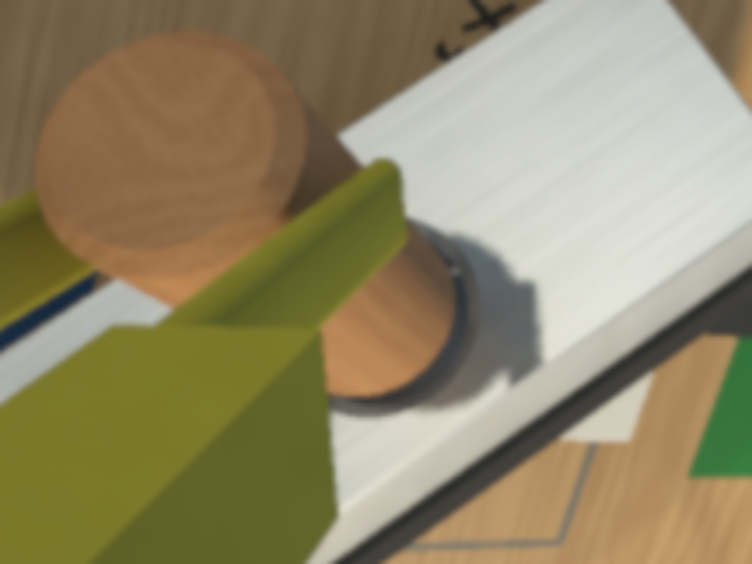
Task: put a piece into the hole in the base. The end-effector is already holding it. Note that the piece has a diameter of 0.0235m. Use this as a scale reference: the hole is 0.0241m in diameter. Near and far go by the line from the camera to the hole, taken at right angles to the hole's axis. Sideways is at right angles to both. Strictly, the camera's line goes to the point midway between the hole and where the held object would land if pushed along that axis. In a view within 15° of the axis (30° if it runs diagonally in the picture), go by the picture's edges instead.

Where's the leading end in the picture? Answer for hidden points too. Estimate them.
(369, 311)
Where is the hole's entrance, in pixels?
(377, 314)
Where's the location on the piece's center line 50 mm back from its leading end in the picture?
(221, 191)
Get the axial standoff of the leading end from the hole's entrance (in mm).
2.9 mm
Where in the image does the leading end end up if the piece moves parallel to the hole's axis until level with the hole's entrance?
(376, 315)
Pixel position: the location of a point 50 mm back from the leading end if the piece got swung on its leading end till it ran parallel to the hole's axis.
(197, 223)
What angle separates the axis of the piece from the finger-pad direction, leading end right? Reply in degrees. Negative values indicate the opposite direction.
-2
